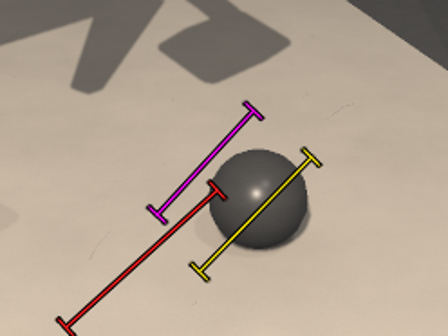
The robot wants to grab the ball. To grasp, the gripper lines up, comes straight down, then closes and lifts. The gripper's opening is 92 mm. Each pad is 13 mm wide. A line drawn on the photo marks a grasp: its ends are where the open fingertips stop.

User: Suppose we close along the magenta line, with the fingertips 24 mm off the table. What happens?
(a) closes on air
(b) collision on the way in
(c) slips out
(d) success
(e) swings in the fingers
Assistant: a
